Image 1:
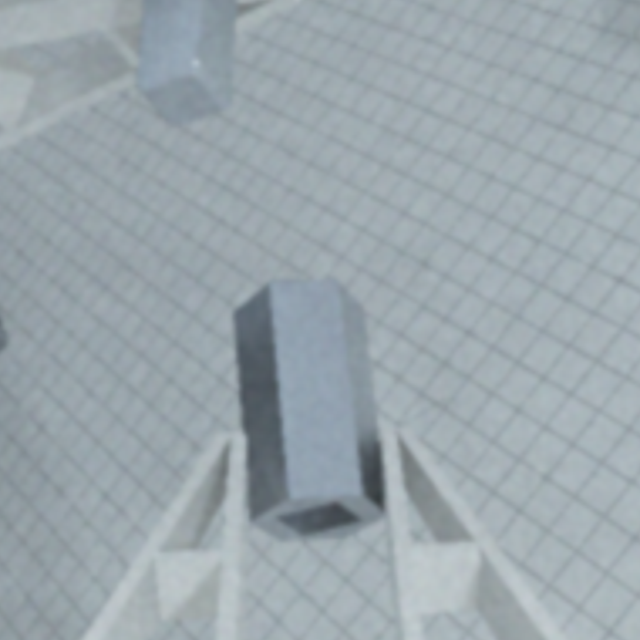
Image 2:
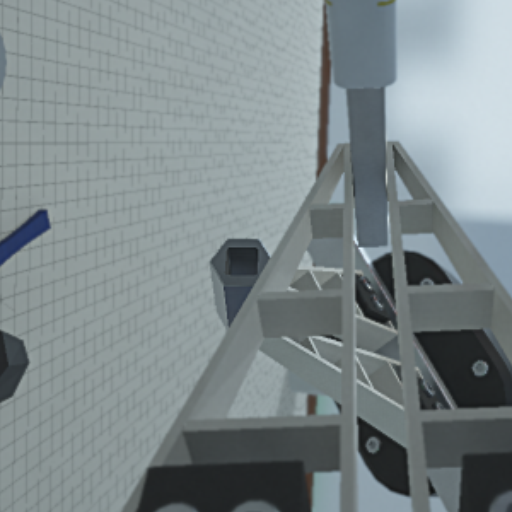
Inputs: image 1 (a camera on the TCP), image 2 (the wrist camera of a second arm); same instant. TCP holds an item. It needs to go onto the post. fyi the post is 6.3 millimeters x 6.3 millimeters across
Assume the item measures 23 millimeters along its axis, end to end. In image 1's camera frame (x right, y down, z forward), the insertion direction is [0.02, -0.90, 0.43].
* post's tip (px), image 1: [183, 100]
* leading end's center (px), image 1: [298, 307]
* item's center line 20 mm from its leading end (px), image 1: [316, 487]
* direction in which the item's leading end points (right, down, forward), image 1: [-0.09, -0.94, 0.34]
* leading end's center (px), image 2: [241, 261]
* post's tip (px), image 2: [372, 236]
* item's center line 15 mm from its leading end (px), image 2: [244, 295]
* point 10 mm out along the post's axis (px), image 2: [373, 263]
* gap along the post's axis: 3.3 mm
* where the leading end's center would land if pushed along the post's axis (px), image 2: [239, 252]
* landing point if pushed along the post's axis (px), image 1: [299, 281]

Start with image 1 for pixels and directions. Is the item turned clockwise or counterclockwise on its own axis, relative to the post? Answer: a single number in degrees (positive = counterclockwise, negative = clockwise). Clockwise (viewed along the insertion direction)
-1.2

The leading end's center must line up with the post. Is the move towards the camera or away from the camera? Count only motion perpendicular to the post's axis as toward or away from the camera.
towards

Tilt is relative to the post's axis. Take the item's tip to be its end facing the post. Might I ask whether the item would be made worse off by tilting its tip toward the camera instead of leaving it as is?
Yes

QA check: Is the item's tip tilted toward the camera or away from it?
The tip is tilted 5.2° toward the camera.

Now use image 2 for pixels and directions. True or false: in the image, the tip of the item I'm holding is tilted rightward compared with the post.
True

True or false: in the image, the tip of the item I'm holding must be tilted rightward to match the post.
False
